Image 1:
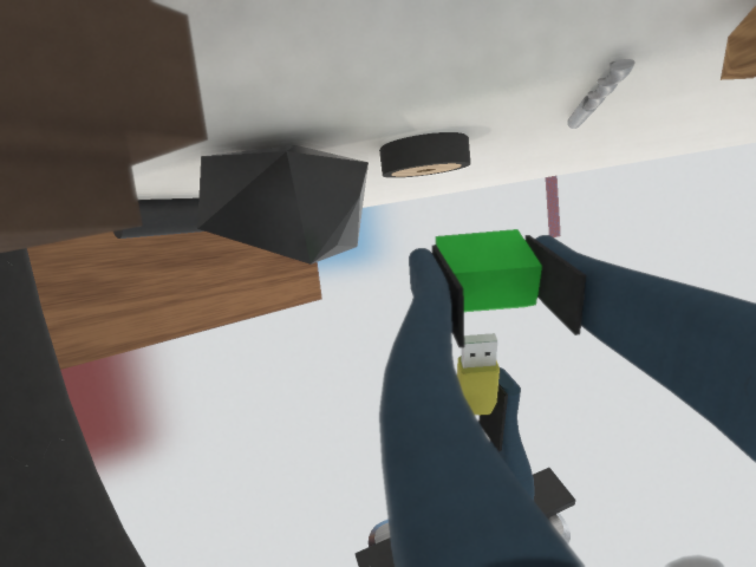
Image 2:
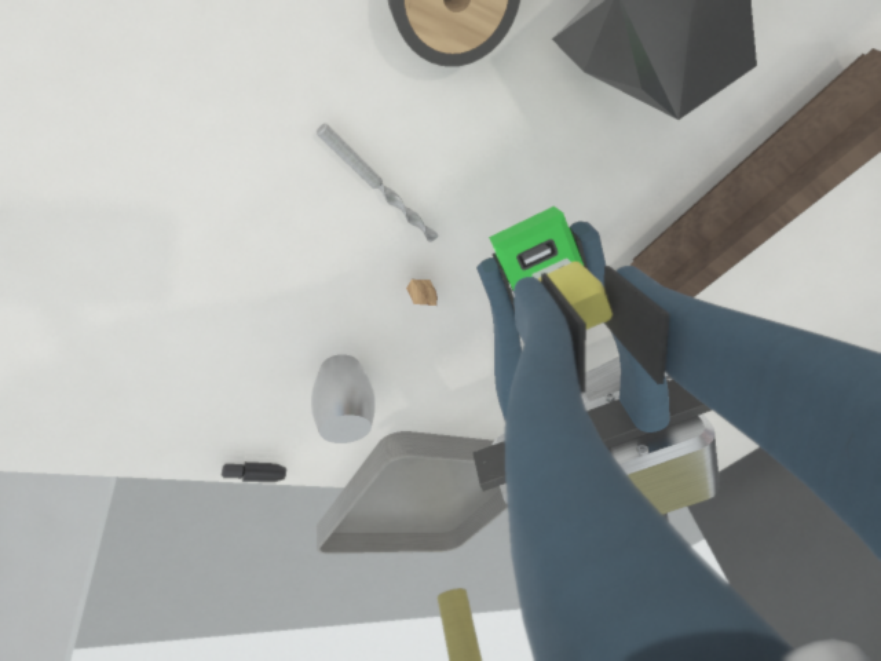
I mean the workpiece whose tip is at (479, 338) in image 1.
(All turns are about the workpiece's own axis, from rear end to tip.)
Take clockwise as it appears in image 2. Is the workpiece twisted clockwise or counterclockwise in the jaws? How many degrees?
counterclockwise, 20 degrees
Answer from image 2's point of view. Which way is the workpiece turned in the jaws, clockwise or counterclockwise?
counterclockwise
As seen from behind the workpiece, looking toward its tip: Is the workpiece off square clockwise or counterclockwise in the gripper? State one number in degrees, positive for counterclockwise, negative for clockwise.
20
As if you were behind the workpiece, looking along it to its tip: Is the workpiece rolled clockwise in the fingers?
no
